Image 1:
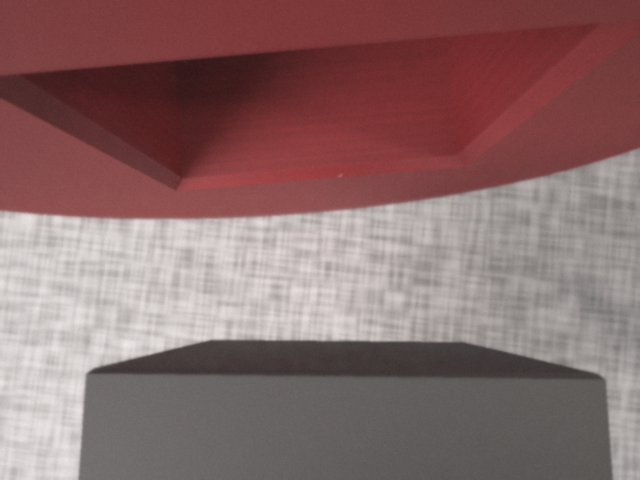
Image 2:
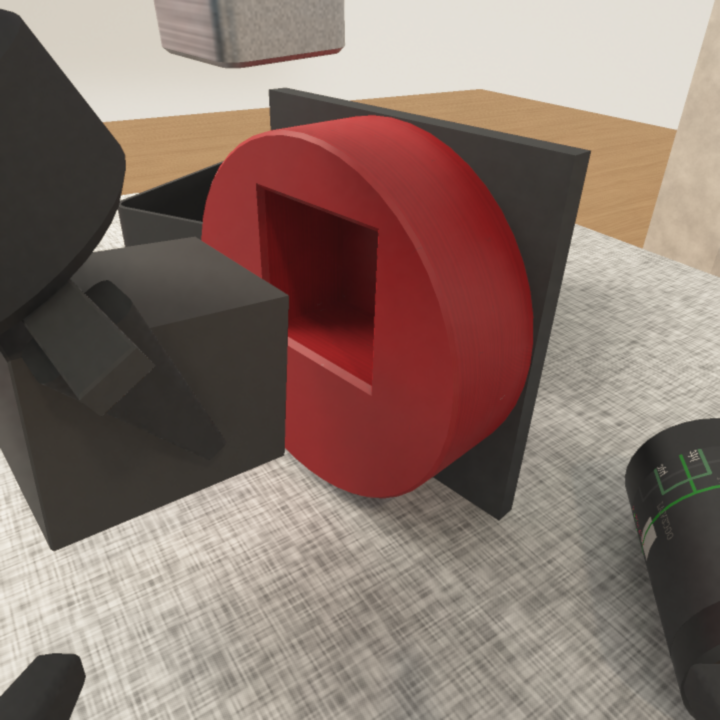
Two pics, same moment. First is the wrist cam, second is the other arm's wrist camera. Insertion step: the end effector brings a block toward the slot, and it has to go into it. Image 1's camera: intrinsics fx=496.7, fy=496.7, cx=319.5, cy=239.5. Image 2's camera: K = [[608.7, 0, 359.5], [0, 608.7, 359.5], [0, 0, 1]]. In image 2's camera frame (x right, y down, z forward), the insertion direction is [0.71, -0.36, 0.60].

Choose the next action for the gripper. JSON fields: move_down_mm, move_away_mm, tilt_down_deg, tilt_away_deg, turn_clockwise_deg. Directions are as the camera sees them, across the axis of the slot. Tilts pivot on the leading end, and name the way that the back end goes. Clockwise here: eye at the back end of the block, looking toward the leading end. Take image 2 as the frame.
{"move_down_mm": -7.8, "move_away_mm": -4.2, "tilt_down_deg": 6, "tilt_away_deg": -2, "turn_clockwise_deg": 0}
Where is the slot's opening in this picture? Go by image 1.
(316, 140)
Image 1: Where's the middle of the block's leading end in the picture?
(338, 350)
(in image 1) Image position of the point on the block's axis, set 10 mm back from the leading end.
(338, 417)
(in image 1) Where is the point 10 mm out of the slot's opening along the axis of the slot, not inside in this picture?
(322, 210)
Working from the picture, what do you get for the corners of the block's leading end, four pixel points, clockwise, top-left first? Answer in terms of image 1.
(93, 367), (212, 339), (463, 341), (597, 373)
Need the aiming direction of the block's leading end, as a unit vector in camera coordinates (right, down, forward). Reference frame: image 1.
[0.01, -0.99, 0.14]
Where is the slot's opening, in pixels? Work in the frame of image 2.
(313, 288)
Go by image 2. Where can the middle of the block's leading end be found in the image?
(240, 343)
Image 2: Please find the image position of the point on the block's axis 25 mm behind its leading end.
(164, 364)
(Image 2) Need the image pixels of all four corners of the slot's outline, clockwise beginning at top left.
(259, 190), (373, 233), (367, 388), (268, 329)
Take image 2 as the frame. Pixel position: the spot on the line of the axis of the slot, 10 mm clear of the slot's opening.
(290, 297)
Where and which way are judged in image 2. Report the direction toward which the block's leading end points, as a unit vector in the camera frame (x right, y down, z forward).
[0.77, -0.26, 0.59]
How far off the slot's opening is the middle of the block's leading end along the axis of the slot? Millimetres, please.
31.0 mm
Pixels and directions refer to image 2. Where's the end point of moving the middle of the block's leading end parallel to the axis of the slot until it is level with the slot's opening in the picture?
(315, 312)
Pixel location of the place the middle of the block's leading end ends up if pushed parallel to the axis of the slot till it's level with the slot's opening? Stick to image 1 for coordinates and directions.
(322, 154)
